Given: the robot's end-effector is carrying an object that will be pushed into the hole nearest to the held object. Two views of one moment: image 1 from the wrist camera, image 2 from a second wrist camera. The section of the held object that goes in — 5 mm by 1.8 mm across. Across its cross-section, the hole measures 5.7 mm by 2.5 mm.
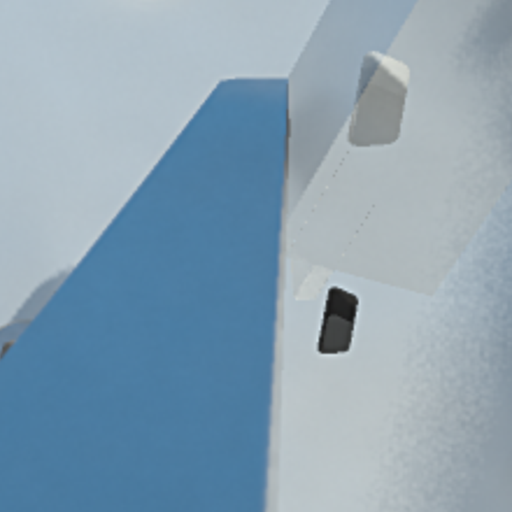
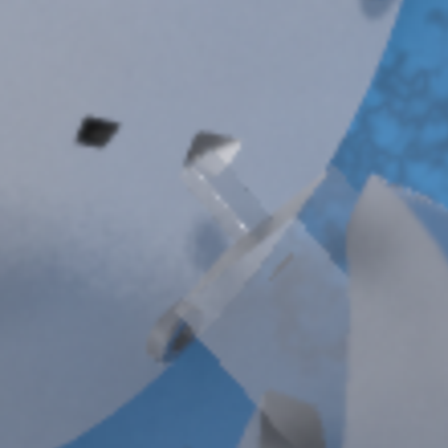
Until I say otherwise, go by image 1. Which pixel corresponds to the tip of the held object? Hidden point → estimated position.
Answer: (302, 276)

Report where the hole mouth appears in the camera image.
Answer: (338, 321)

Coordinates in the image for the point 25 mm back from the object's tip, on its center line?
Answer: (461, 17)

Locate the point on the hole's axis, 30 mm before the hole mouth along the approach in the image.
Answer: (348, 113)

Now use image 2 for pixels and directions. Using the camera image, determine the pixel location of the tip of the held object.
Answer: (194, 162)

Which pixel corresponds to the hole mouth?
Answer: (96, 132)

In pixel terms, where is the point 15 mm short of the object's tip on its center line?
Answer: (324, 314)

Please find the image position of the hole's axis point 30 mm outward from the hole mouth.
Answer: (407, 345)

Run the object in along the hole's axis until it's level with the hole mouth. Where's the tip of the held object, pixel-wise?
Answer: (104, 102)

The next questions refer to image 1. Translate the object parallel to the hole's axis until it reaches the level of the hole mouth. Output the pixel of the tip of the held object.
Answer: (302, 331)

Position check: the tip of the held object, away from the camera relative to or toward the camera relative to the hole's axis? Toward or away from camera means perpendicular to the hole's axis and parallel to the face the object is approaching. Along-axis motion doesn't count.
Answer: toward

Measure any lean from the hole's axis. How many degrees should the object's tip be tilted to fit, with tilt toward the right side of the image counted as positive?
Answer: 23°

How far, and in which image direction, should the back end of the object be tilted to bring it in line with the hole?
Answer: 23° to the left

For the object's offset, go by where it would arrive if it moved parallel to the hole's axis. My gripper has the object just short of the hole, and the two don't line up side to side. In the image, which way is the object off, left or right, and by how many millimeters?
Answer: Left, 3 mm

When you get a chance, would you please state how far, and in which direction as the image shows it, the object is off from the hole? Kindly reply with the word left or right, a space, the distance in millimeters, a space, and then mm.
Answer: left 3 mm

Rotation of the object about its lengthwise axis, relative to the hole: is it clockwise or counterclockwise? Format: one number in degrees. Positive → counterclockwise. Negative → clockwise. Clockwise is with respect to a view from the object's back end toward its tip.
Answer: 10

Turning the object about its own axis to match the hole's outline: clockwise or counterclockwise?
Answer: clockwise

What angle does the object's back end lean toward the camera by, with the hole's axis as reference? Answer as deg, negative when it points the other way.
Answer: -20

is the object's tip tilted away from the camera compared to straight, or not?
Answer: no

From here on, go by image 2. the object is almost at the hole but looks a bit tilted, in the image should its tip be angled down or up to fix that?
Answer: its tip should be angled down.
